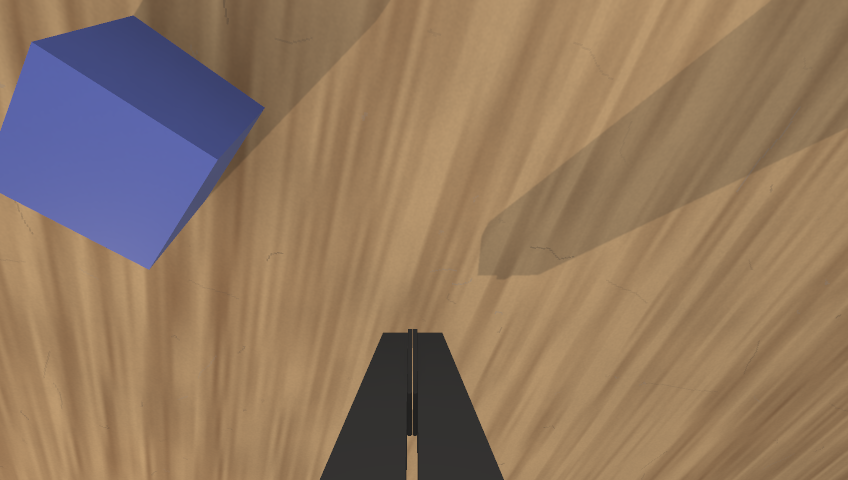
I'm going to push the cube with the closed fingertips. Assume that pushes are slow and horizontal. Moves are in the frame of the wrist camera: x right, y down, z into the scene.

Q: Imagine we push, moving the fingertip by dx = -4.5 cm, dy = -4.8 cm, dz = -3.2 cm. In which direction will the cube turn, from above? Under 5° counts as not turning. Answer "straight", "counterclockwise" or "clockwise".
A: counterclockwise
